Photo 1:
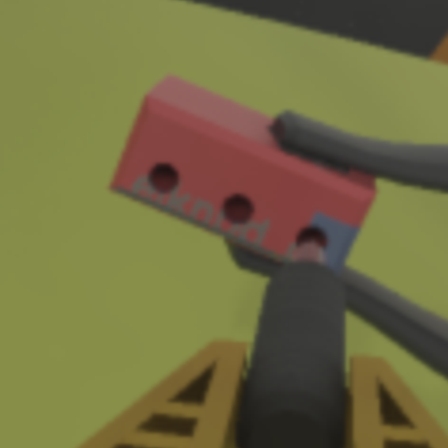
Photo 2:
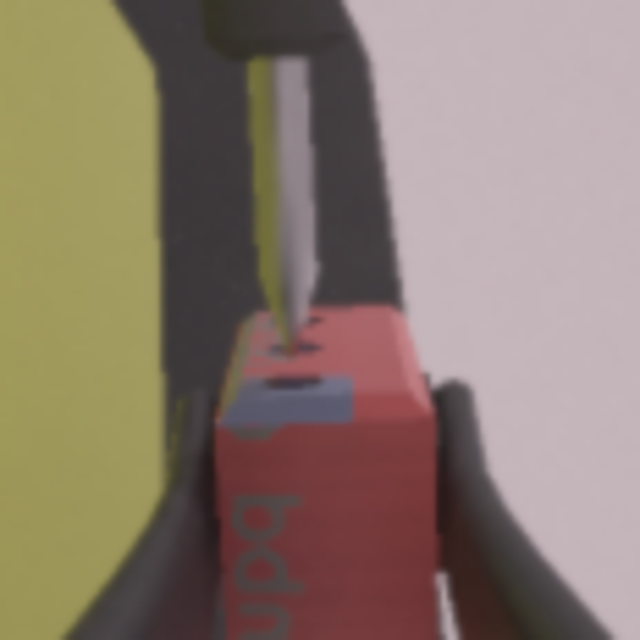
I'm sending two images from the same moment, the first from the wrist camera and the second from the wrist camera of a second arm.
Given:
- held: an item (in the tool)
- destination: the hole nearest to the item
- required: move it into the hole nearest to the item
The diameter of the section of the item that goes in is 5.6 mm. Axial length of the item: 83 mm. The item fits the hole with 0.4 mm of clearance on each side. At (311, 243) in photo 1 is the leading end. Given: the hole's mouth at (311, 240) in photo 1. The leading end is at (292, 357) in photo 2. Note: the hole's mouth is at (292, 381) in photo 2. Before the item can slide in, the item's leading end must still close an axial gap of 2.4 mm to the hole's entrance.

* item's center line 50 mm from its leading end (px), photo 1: (300, 342)
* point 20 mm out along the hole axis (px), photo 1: (308, 273)
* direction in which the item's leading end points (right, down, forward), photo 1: [-0.05, -0.29, 0.96]
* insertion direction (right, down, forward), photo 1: [-0.05, -0.29, 0.95]
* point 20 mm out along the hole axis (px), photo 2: (281, 178)
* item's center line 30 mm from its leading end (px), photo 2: (276, 49)
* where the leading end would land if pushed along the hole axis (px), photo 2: (293, 381)
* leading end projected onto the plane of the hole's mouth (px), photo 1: (311, 240)
